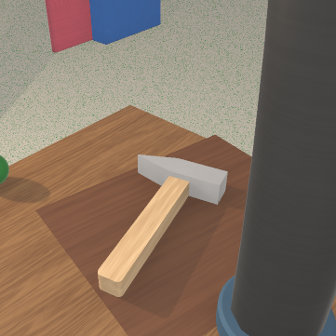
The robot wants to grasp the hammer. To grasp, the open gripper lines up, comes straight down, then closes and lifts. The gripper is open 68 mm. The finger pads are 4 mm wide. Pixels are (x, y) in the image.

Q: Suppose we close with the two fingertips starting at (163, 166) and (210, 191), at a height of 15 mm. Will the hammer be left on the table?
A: Yes.
